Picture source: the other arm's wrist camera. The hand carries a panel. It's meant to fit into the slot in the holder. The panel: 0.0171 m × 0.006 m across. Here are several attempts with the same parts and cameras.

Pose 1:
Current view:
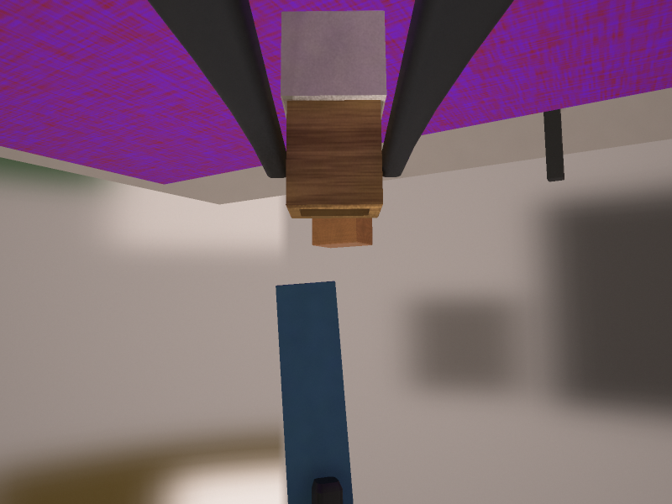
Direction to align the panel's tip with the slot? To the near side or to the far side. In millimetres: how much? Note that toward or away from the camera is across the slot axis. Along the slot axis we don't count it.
10.7 mm to the near side
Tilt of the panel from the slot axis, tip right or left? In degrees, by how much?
4.1° left
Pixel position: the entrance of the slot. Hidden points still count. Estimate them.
(334, 212)
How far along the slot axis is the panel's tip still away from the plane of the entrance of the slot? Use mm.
18.9 mm

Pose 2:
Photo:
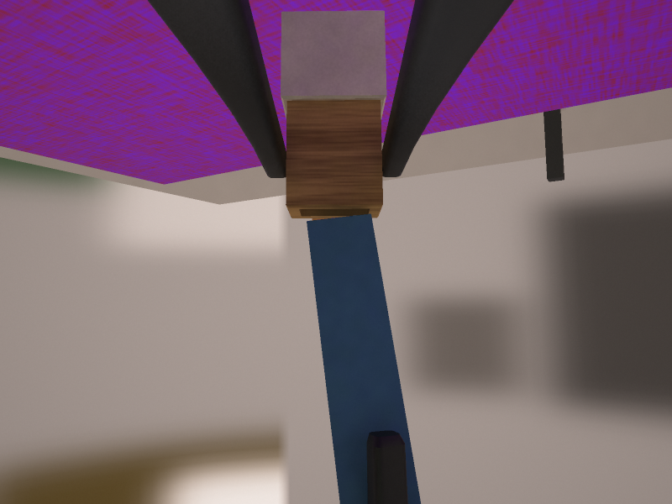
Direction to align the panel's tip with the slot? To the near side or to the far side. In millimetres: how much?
3.3 mm to the far side
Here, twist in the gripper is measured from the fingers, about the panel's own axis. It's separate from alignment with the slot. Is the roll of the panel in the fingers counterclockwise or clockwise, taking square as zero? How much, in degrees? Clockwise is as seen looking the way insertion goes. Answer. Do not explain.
17.5° counterclockwise
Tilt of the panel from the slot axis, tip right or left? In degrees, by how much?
7.0° left
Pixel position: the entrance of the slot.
(334, 212)
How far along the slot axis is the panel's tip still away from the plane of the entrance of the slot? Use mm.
3.3 mm

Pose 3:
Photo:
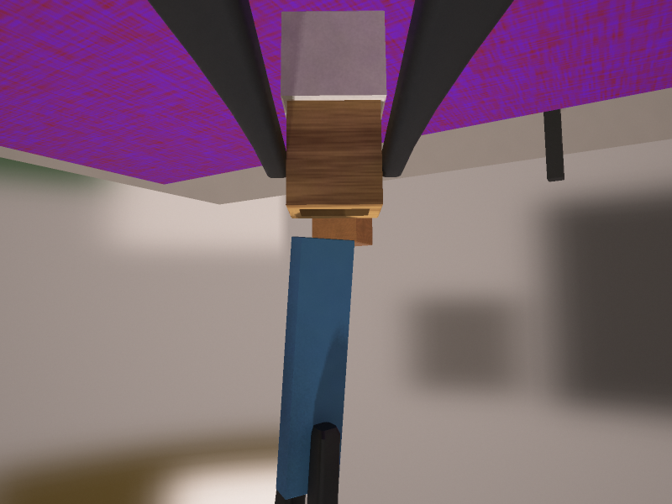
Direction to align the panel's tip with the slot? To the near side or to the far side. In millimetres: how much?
3.3 mm to the near side
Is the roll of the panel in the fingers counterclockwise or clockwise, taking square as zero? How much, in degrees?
9.5° counterclockwise
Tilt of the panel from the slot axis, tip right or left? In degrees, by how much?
4.0° right
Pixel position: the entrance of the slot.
(334, 212)
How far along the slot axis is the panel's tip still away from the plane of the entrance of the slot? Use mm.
6.6 mm

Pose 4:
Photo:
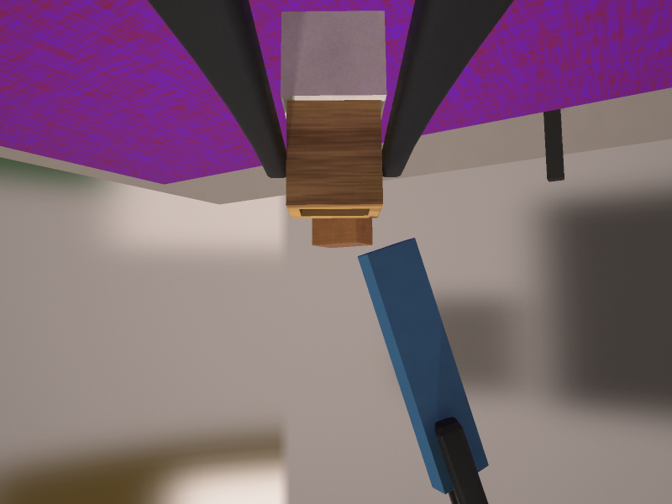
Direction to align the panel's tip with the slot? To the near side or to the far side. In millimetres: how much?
10.1 mm to the near side
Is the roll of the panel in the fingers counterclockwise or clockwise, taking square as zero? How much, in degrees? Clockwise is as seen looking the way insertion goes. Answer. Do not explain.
24.3° clockwise
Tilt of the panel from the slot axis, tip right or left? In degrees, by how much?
17.0° left
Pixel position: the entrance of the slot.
(334, 212)
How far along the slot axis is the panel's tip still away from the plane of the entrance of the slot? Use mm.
8.2 mm

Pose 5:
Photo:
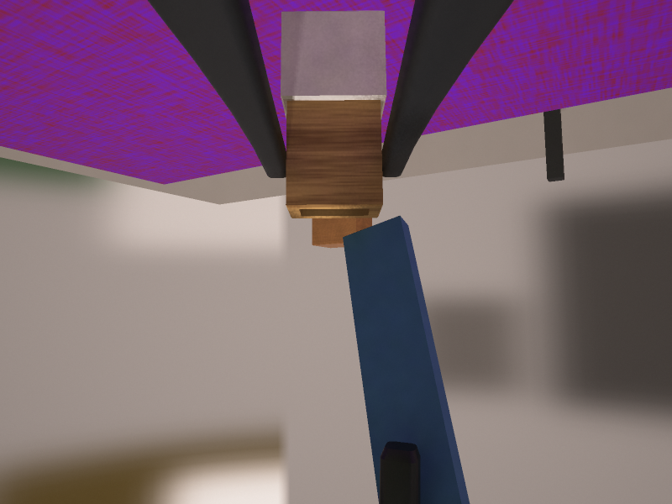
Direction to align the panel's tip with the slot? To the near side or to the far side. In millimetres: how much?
0.4 mm to the far side
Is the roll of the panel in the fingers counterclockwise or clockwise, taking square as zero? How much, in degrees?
7.2° counterclockwise
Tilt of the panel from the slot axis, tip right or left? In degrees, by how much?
6.7° left
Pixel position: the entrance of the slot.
(334, 212)
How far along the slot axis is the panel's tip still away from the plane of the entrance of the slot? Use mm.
5.4 mm

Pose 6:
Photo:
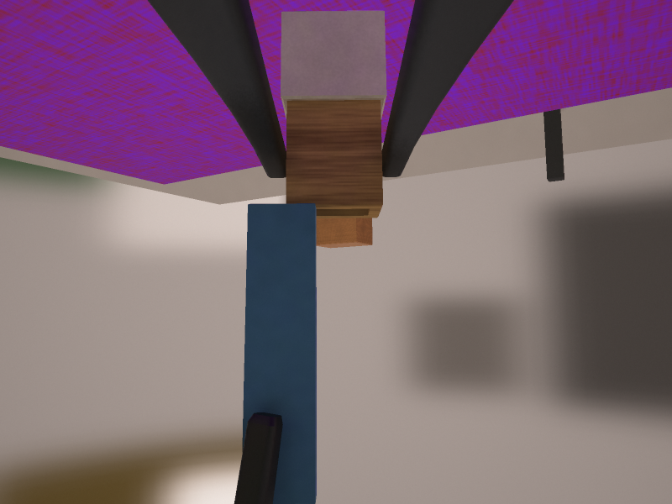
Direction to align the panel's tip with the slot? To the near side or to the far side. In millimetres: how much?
7.0 mm to the far side
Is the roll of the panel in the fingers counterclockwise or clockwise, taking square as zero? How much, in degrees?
19.6° clockwise
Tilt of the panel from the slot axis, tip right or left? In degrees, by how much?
0.0°
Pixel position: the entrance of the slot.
(334, 212)
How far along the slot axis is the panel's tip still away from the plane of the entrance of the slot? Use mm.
0.2 mm

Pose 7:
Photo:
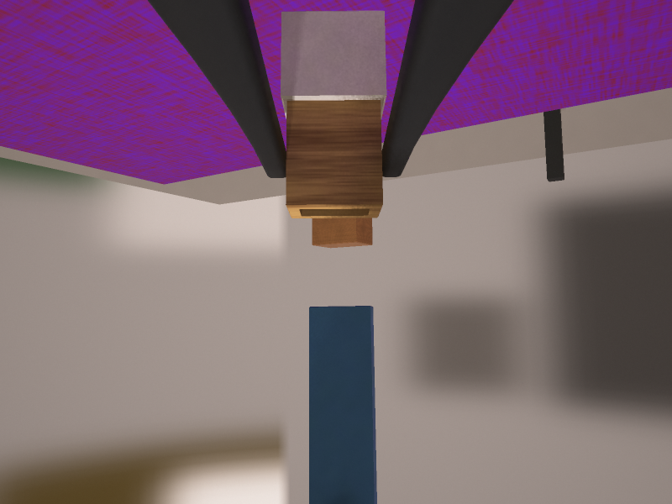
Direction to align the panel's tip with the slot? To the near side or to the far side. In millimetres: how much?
5.5 mm to the near side
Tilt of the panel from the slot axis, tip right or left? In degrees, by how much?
0.0°
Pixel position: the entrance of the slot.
(334, 212)
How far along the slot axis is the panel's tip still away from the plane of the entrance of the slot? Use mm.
25.6 mm

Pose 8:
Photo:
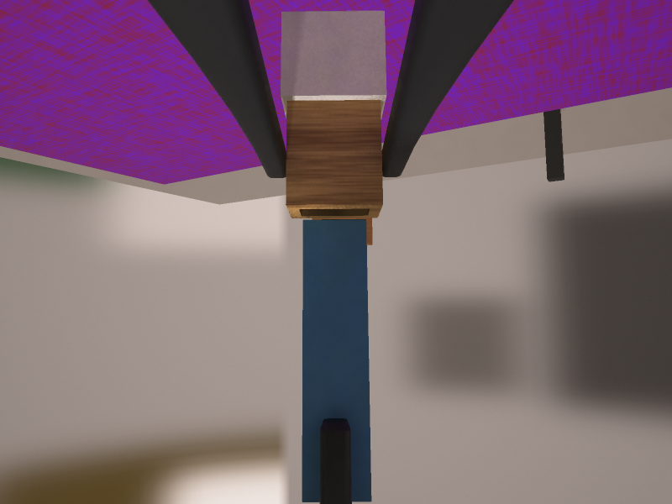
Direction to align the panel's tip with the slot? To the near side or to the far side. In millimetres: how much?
0.0 mm
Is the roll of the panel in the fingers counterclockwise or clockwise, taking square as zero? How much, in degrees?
0.0°
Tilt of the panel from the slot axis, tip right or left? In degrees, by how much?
0.0°
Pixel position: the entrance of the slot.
(334, 212)
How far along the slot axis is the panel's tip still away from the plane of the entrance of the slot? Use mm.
2.6 mm
